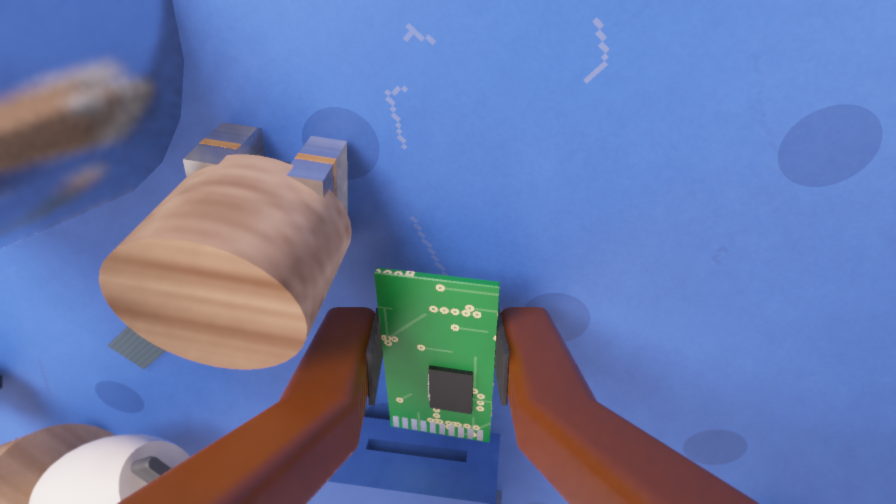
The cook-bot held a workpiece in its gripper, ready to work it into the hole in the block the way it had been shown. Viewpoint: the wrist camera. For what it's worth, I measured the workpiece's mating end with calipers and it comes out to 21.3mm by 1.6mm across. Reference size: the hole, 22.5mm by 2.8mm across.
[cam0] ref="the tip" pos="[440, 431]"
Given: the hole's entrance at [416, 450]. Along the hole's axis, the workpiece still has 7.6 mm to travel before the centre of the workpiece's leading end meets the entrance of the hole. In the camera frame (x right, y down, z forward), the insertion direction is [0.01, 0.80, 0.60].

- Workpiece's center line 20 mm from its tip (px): [438, 368]
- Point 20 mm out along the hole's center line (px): [413, 392]
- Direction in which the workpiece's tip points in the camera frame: [0.02, 0.80, 0.60]
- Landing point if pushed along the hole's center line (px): [440, 452]
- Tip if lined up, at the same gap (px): [415, 429]
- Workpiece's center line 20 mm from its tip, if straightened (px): [439, 368]

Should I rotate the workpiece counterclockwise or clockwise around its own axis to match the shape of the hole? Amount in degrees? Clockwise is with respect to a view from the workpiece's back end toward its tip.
Counterclockwise, 3°

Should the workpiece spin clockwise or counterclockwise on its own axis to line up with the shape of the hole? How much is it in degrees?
Counterclockwise, 3°

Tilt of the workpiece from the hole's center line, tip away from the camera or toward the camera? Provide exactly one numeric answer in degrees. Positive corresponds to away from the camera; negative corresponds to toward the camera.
0

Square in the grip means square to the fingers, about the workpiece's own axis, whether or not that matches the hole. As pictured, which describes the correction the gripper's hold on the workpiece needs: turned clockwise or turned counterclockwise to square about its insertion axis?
It needs to be turned counterclockwise.

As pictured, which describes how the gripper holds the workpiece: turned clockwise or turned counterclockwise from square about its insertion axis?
It's held turned clockwise from square.
